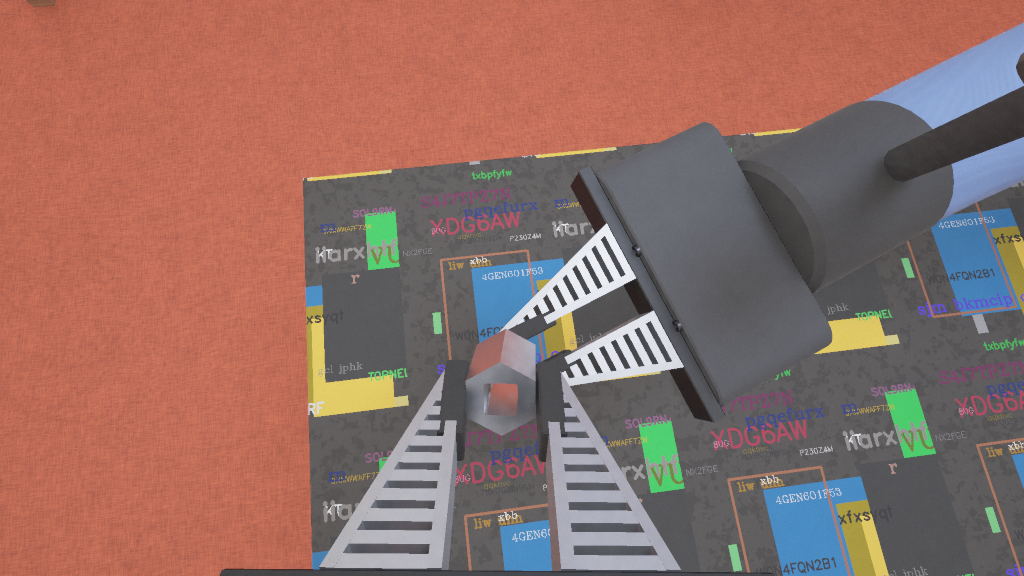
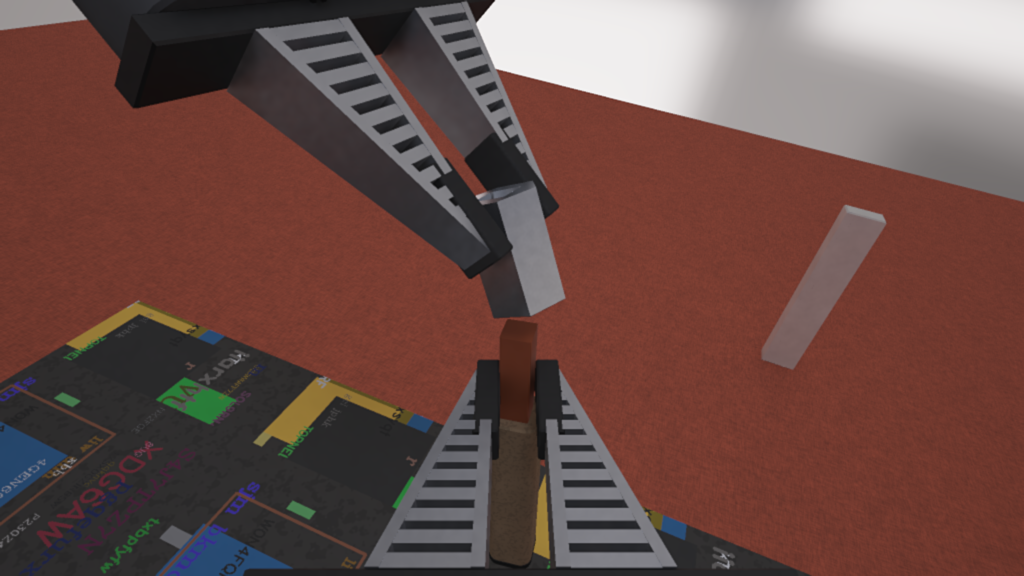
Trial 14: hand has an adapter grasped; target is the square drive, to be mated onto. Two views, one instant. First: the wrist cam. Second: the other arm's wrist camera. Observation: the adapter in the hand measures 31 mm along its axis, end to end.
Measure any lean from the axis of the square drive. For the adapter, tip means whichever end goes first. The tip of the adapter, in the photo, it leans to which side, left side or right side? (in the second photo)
right
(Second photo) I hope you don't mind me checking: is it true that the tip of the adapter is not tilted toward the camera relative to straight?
No
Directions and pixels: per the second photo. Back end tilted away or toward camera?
away
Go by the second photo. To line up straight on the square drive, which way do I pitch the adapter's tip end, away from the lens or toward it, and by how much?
Away from the lens, 13.0°
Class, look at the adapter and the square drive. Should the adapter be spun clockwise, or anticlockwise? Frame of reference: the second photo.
anticlockwise
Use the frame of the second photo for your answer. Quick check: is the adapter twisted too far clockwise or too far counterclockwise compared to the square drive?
clockwise
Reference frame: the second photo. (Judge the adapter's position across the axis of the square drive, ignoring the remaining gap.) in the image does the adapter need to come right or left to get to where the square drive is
left
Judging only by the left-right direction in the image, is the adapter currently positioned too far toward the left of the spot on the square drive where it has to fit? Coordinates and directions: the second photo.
No
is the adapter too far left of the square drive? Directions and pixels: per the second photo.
no
